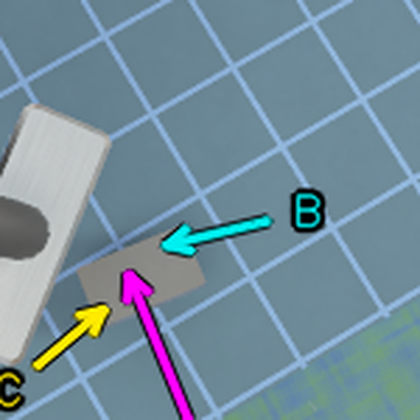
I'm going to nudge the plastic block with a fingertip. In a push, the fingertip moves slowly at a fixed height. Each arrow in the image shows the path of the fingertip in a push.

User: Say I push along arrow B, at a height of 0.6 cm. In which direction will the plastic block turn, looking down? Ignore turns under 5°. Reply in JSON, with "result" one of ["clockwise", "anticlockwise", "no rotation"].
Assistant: {"result": "anticlockwise"}

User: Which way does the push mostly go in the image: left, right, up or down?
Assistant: left

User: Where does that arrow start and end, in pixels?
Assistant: From (267, 221) to (166, 245)
